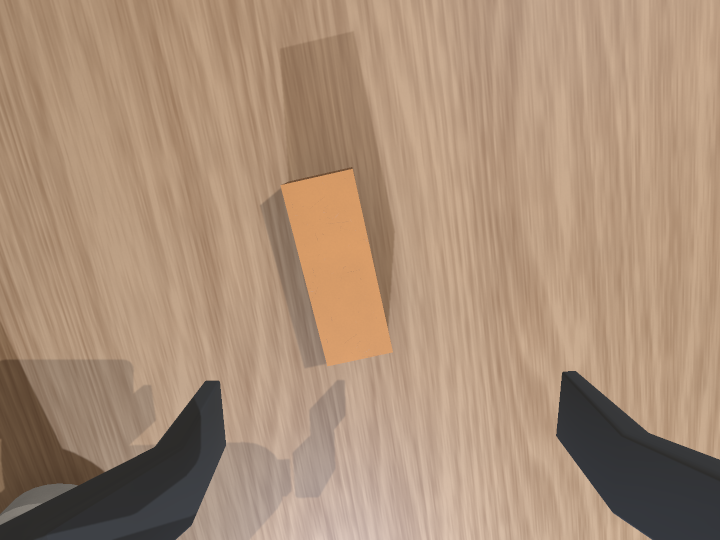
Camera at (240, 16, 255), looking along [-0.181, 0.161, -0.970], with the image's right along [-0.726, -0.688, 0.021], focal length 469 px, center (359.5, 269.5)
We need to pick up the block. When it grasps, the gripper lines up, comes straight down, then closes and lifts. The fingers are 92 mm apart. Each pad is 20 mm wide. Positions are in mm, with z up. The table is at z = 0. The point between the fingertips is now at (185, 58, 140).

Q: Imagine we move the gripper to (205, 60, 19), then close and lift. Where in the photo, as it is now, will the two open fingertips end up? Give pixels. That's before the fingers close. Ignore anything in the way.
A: (251, 264) and (429, 261)

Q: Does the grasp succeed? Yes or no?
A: Yes

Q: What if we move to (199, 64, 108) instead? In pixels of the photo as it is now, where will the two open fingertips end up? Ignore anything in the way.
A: (205, 348) and (478, 341)

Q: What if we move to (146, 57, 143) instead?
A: (329, 502) and (654, 493)

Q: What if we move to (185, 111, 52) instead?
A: (200, 387) and (394, 382)
